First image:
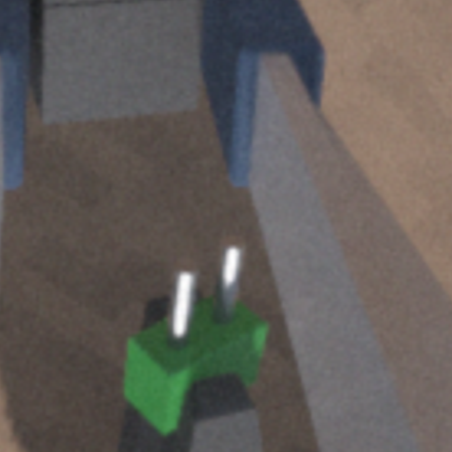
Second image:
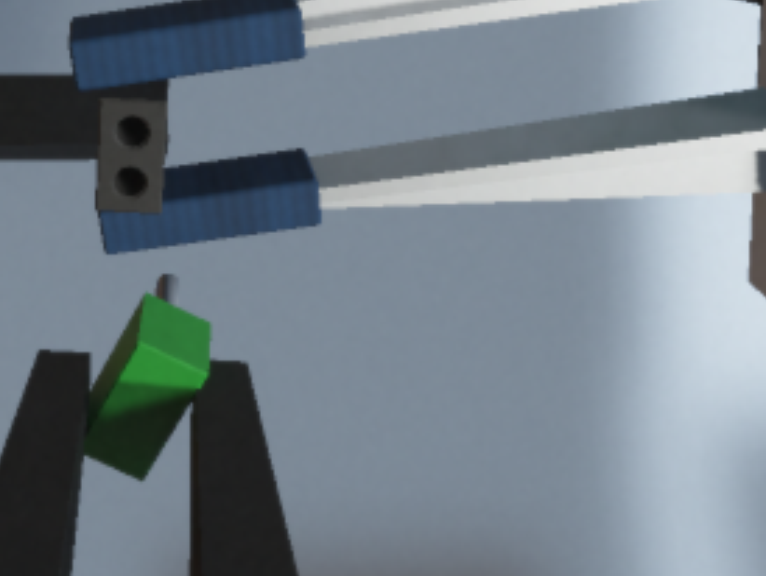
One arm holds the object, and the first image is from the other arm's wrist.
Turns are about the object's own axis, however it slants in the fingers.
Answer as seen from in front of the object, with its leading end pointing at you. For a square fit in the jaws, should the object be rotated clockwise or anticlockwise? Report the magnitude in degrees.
clockwise, 23°
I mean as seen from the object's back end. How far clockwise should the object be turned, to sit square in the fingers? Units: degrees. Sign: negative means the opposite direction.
-23
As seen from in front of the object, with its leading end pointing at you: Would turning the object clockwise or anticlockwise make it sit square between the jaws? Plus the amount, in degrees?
clockwise, 23°
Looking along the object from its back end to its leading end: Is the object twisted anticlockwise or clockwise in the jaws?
clockwise
